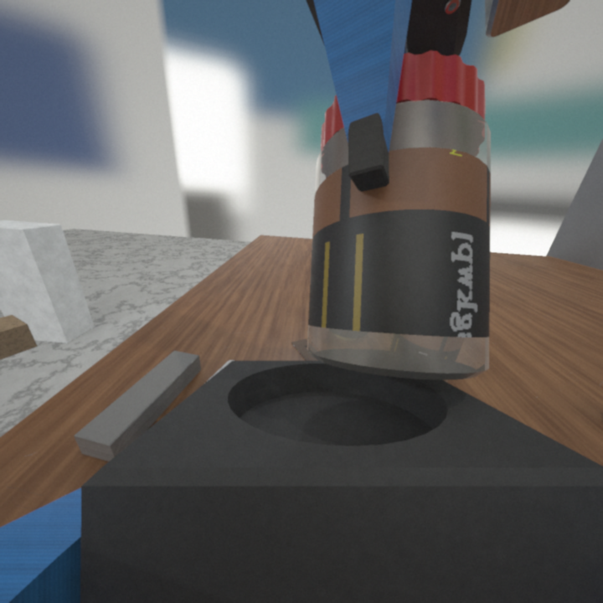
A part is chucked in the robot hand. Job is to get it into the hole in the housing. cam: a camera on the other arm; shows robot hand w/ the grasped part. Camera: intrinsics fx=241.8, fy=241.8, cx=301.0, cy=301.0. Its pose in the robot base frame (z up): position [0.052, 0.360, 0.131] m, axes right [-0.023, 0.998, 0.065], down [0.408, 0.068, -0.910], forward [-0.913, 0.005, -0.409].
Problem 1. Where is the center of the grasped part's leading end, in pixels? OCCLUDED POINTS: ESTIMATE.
(387, 359)
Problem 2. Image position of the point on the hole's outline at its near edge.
(312, 443)
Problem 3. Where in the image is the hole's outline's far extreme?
(339, 363)
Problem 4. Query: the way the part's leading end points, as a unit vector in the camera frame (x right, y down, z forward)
[-0.05, 1.00, -0.05]
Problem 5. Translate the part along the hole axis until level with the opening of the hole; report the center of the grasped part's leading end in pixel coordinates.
(387, 383)
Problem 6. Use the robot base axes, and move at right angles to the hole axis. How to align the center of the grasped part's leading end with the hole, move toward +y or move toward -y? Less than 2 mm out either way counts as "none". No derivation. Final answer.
-y
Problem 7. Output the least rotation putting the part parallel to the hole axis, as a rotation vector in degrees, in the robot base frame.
[3, 3, 1]
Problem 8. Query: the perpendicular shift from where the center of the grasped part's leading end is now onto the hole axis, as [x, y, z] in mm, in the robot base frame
[4.0, -18.9, 0.4]
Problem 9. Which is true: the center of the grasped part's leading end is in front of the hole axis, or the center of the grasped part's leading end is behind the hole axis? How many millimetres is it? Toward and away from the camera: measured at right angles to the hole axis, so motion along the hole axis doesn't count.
Behind, 8 mm
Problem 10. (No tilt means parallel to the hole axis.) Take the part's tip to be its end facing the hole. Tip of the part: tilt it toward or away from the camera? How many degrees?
Away, 3°
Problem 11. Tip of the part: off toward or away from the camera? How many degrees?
Toward, 3°
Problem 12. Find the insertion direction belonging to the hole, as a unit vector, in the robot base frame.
[0.42, 0.07, -0.91]
